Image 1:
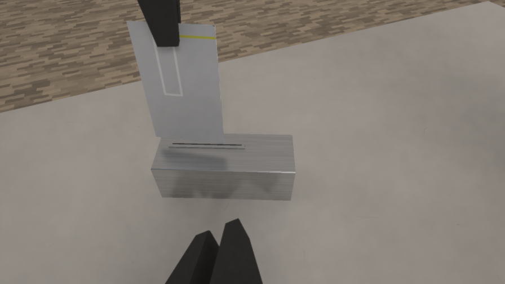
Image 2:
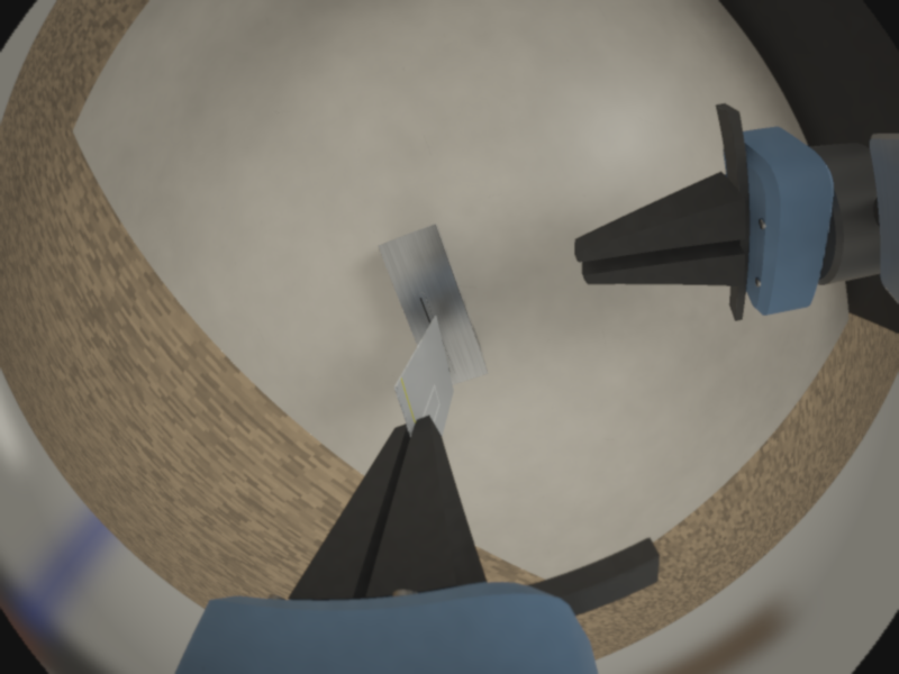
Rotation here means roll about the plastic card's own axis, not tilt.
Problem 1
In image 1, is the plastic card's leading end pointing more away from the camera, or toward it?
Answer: away
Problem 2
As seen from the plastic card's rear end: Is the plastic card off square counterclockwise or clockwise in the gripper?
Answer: clockwise
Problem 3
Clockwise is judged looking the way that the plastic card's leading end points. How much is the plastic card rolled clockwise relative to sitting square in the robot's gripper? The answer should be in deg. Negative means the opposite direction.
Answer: 13.0
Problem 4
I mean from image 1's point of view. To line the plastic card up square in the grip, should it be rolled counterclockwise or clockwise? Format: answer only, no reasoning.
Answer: counterclockwise
